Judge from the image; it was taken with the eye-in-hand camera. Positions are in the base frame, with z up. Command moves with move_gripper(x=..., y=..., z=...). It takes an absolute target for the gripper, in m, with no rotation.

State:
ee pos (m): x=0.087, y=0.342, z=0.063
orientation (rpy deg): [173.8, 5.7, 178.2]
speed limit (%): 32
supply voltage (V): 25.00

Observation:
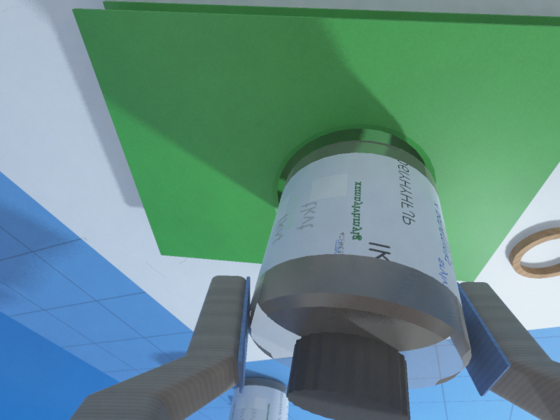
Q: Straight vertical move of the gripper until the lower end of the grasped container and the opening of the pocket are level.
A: move_gripper(x=0.087, y=0.342, z=0.059)
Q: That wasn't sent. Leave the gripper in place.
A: move_gripper(x=0.087, y=0.342, z=0.063)
